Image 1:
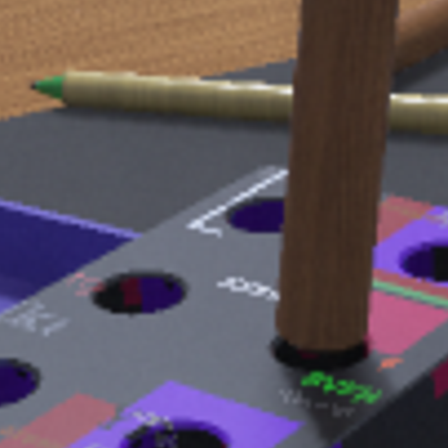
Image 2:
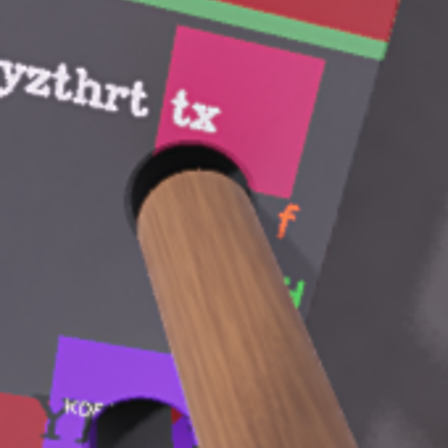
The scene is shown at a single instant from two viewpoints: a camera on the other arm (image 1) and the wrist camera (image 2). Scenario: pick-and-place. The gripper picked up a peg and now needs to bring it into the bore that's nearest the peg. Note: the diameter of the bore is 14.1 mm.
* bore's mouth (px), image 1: (321, 346)
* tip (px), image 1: (320, 336)
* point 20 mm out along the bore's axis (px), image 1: (317, 220)
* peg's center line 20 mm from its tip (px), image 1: (331, 212)
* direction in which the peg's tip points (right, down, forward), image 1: [-0.08, 0.93, 0.35]
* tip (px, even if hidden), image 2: (195, 221)
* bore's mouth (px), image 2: (191, 204)
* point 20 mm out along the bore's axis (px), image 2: (200, 290)
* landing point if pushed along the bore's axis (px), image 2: (194, 213)
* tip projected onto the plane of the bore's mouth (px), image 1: (320, 349)
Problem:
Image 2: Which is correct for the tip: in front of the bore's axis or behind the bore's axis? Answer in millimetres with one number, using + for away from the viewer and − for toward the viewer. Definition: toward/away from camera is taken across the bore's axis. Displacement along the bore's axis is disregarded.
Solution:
1.0
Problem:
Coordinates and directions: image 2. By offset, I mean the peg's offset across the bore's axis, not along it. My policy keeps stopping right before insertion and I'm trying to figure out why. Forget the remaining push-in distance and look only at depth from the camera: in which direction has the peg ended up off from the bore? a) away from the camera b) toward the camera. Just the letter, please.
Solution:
a
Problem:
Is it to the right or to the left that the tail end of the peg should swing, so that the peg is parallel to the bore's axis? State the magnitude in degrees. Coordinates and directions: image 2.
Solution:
7 deg left
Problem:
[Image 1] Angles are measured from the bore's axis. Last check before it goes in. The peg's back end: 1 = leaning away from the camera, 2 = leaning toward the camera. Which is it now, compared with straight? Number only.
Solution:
2
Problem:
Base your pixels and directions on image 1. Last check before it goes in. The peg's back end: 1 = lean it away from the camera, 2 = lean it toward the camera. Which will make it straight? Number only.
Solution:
1
